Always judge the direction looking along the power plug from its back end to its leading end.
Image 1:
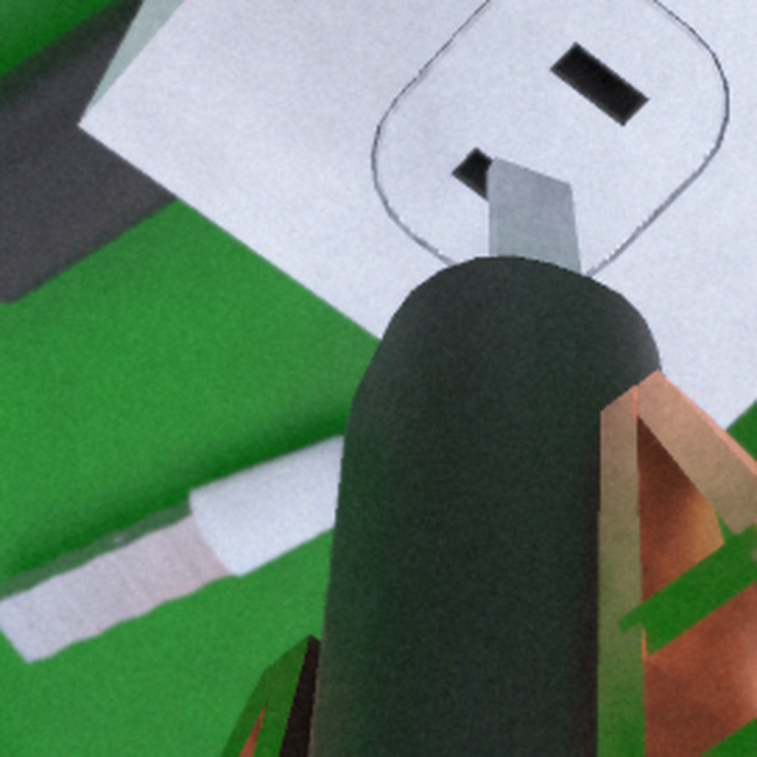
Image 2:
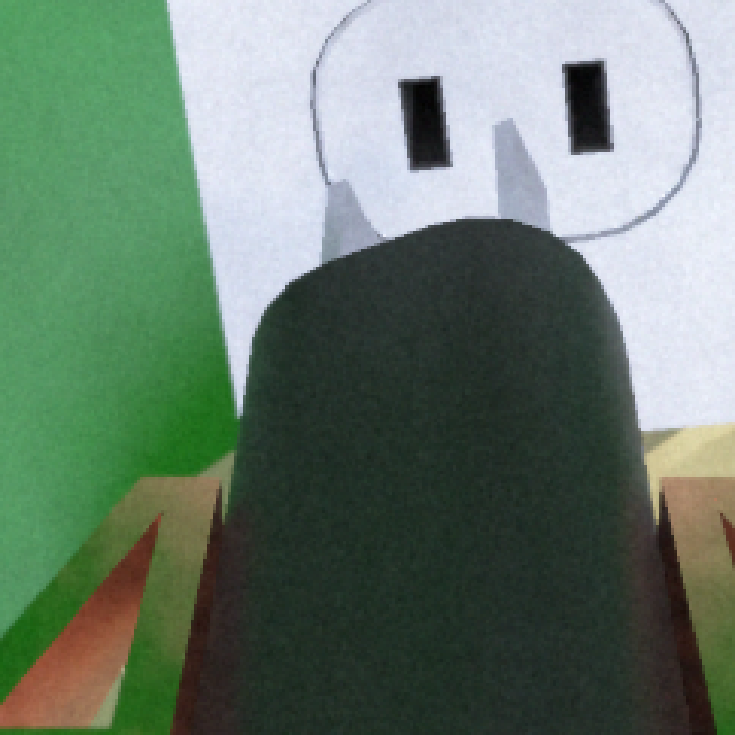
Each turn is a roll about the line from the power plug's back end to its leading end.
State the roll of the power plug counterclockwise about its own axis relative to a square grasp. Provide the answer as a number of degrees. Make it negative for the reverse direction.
23.2
